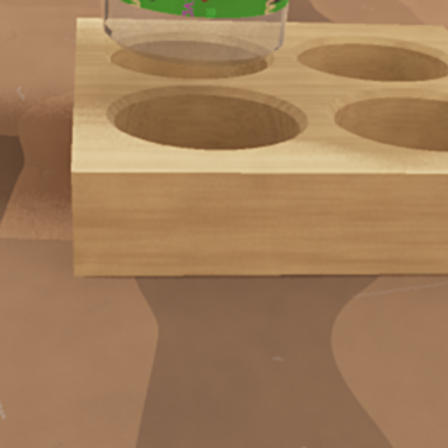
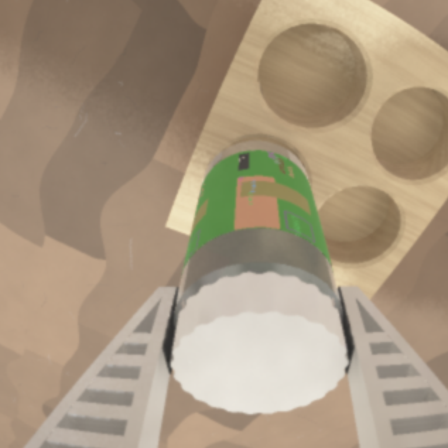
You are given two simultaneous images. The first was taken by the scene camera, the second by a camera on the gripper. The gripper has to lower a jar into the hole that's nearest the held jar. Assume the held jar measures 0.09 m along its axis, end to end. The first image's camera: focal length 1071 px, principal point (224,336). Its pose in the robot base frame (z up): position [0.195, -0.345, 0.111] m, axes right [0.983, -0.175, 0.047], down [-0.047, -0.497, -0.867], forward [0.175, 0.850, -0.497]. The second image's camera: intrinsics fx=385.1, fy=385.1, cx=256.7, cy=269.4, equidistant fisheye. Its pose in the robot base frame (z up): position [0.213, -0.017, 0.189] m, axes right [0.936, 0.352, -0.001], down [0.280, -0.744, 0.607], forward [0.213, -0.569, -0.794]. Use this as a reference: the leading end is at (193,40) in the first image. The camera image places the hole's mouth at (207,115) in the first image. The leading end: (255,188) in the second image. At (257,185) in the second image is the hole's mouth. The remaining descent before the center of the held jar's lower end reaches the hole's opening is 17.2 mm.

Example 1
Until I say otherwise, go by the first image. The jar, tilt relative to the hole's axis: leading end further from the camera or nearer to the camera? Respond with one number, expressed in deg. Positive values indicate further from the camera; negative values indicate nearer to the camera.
2.0
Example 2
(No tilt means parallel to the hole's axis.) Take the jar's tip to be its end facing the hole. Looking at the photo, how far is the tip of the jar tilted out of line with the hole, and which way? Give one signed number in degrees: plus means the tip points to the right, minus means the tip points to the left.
-2.1°
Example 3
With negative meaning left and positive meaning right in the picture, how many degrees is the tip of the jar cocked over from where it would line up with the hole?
-2.1°
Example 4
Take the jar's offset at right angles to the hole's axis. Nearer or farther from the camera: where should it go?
nearer
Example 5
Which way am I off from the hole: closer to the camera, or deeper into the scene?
Deeper into the scene.
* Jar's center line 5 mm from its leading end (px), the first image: (194,19)
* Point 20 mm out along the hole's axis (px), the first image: (210,34)
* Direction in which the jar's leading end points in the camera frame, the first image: [-0.08, 0.85, 0.53]
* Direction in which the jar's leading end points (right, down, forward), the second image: [-0.01, -0.65, 0.76]
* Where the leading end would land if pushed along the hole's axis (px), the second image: (255,172)
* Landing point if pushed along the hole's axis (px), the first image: (191,107)
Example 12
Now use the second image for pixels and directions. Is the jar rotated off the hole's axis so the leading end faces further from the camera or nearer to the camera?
Nearer
